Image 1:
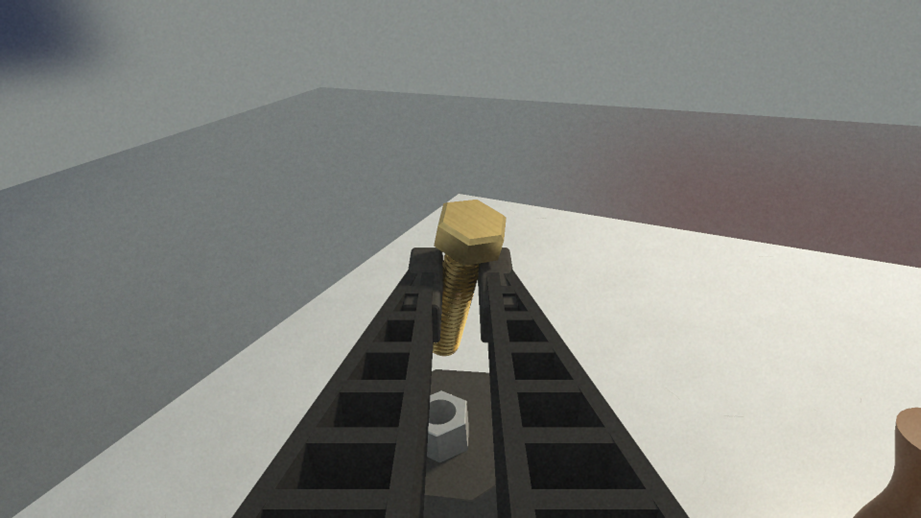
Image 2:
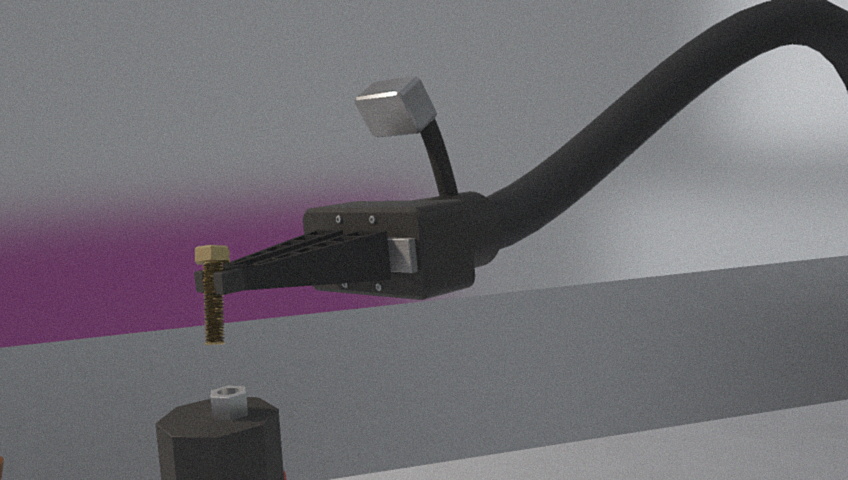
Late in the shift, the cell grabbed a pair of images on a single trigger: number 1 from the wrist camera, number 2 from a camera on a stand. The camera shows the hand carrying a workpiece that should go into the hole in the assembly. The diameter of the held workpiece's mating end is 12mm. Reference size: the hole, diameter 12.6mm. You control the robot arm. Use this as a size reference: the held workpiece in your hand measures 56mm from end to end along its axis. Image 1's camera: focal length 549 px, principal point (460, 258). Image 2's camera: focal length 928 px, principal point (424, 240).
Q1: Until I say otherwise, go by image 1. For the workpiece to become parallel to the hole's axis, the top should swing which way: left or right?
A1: left

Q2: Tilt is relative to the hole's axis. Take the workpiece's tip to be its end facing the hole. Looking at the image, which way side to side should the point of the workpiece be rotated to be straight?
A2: Right

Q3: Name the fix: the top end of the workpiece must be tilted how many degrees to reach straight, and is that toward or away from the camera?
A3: 14 degrees away from the camera

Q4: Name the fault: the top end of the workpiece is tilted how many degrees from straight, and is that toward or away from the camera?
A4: 14 degrees toward the camera

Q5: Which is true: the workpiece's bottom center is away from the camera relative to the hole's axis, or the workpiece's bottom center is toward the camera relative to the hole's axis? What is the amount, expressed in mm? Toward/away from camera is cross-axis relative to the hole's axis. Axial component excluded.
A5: away, 3.5 mm

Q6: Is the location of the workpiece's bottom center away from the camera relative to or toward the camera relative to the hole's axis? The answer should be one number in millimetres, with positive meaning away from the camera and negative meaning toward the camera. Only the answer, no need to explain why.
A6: 3.5
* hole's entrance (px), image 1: (439, 411)
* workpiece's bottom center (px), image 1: (442, 343)
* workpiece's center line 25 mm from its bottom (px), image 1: (454, 294)
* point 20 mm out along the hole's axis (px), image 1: (434, 369)
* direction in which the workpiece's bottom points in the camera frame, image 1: [-0.18, 0.73, 0.66]
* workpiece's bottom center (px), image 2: (214, 344)
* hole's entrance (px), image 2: (228, 391)
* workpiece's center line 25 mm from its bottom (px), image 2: (213, 300)
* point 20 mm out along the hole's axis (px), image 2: (225, 357)
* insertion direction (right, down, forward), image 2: [0.05, 0.98, 0.17]
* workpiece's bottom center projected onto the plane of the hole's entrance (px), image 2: (219, 391)
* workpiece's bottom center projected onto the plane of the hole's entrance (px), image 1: (448, 403)
